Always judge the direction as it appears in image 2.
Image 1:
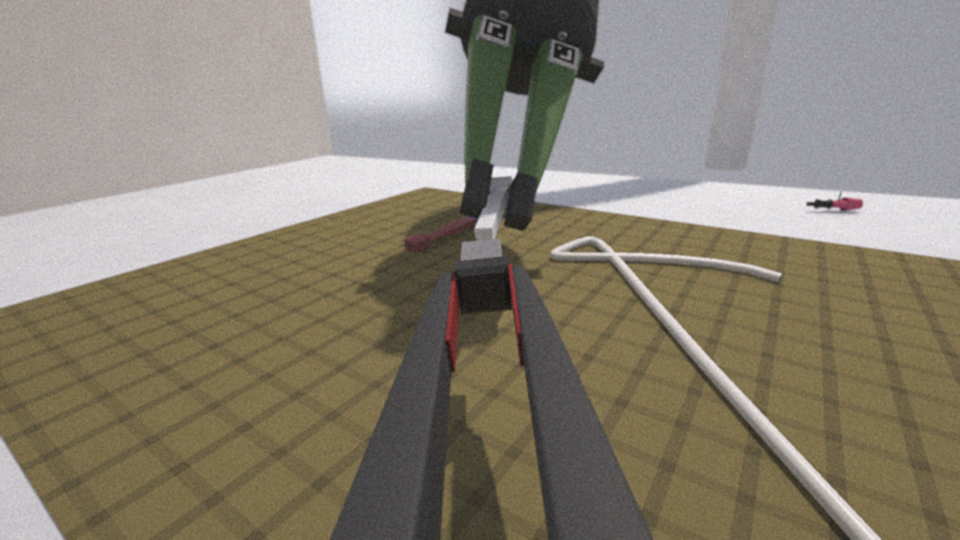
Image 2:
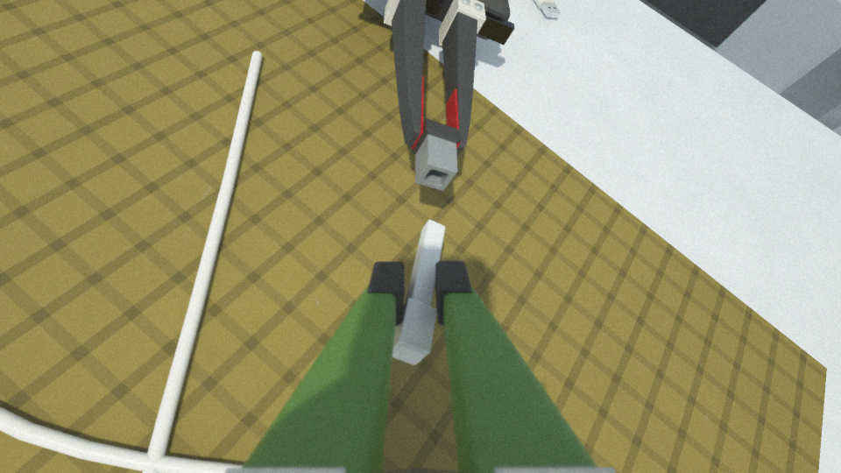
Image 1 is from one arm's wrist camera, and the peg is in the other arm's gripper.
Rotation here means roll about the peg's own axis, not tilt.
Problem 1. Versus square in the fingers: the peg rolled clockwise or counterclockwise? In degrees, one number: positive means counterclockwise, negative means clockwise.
-25

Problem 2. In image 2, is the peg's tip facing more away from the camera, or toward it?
Away

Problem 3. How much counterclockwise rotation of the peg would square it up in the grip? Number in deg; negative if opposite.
25
